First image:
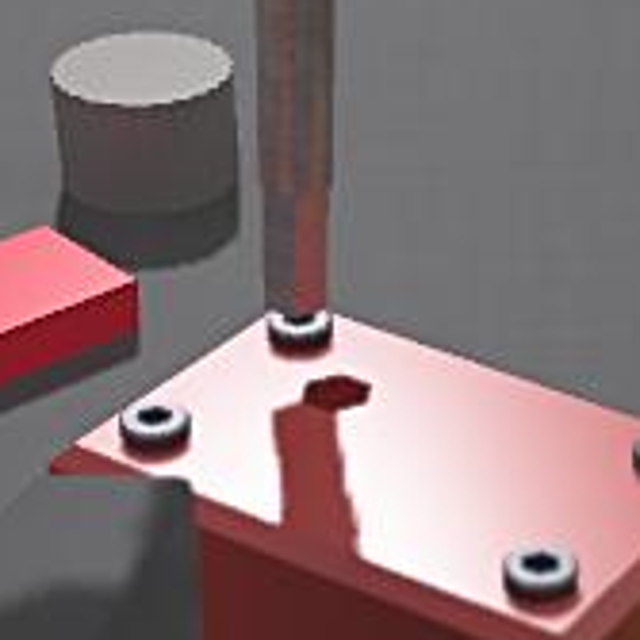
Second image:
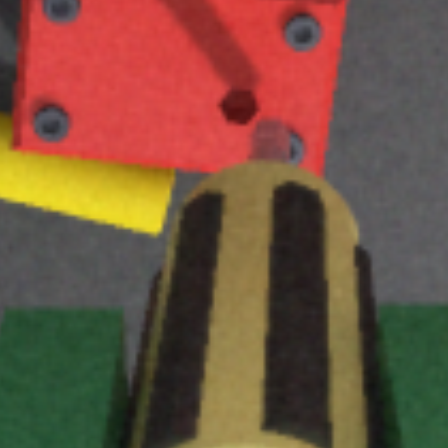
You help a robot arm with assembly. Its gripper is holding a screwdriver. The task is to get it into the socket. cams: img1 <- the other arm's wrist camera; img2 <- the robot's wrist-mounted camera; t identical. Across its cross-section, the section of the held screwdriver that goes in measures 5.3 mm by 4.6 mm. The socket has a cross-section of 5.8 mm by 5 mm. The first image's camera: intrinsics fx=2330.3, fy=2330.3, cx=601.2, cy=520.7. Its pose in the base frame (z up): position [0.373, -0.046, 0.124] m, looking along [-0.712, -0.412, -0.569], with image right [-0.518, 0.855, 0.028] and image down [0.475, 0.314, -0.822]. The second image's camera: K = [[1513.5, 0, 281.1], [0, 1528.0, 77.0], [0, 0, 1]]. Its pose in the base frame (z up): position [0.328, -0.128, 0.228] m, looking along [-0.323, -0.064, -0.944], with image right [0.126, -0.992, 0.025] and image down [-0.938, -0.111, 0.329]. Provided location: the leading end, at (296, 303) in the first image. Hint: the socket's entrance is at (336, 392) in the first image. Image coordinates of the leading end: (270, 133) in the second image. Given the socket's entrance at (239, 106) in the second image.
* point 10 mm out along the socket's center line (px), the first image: (331, 272)
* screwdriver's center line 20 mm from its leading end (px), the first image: (295, 47)
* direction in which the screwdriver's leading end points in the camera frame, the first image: [-0.07, 0.82, 0.56]
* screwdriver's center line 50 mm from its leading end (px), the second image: (260, 322)
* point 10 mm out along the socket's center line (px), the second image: (239, 133)
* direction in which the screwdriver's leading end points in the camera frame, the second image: [0.01, -0.35, 0.94]
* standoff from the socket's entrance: 6 mm
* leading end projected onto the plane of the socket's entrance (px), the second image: (269, 118)
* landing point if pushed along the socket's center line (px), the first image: (299, 368)
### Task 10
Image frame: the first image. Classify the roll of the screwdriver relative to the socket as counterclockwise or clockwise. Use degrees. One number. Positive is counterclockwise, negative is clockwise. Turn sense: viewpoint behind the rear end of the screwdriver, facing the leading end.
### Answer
7
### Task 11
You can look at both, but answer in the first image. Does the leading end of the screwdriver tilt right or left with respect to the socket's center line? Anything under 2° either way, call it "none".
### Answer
left
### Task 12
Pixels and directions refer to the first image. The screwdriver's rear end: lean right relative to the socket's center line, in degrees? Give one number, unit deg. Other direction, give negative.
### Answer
3
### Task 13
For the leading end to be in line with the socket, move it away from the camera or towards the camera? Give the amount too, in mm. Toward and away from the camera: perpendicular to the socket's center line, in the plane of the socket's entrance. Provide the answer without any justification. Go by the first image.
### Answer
towards, 4 mm
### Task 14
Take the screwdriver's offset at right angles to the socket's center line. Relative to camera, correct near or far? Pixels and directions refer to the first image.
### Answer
Near
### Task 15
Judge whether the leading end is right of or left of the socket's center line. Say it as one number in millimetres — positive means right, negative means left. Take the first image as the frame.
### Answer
-3
